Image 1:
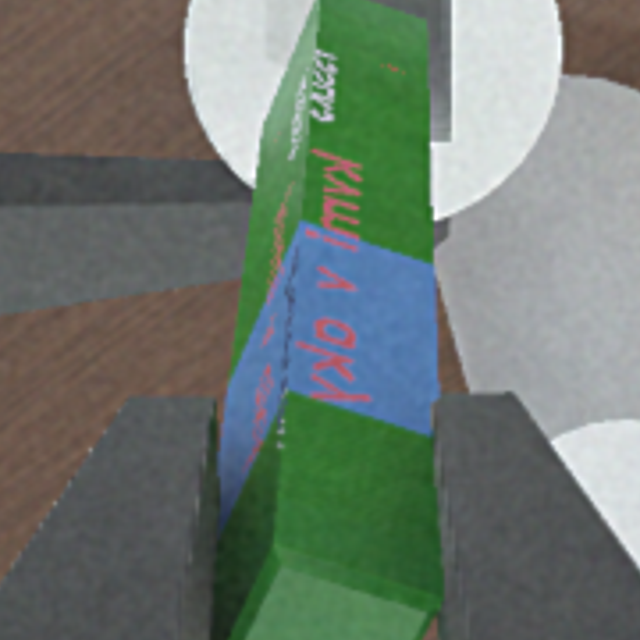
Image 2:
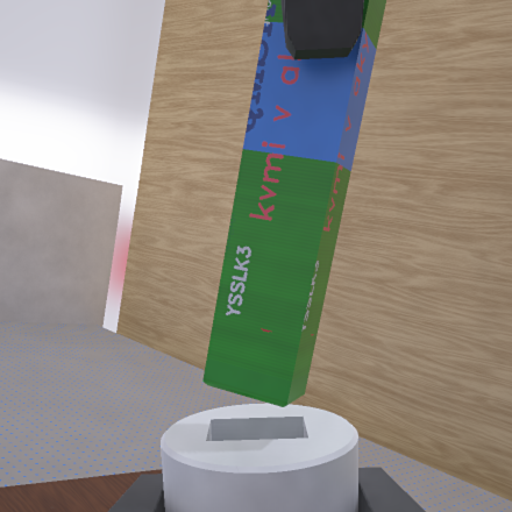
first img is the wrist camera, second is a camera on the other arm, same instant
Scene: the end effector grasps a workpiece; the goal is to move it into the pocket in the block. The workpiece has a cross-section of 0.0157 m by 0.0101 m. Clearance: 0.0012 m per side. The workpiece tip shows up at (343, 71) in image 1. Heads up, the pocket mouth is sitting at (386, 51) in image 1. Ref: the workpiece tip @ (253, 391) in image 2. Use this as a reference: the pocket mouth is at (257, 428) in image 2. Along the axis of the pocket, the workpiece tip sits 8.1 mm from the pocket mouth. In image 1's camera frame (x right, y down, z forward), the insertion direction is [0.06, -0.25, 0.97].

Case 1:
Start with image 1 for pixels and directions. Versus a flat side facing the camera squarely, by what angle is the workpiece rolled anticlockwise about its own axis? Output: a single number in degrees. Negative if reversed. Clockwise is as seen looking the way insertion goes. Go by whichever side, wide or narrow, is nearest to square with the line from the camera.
-18
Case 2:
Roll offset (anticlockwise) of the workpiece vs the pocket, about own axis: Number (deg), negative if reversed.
-22
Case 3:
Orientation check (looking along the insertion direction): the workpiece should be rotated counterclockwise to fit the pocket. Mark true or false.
True
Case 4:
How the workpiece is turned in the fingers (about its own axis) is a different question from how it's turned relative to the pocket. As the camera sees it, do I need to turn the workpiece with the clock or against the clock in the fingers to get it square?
against
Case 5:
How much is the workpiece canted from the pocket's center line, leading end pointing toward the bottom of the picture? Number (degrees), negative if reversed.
-12
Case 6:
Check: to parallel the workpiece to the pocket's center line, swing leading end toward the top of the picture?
No
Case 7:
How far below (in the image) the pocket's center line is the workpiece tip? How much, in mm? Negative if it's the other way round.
0
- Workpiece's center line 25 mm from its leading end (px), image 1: (335, 218)
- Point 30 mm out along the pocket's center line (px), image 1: (383, 147)
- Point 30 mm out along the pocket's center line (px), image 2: (251, 265)
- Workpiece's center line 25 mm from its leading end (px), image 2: (280, 250)
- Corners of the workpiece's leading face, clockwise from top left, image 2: (207, 385), (227, 377), (299, 397), (283, 407)
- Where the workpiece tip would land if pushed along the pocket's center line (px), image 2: (255, 435)
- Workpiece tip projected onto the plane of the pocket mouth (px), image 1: (345, 48)
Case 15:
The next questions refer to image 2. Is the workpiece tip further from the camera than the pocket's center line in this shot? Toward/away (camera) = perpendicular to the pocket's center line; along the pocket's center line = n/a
No
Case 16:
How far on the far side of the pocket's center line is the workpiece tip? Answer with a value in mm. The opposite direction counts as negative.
-4
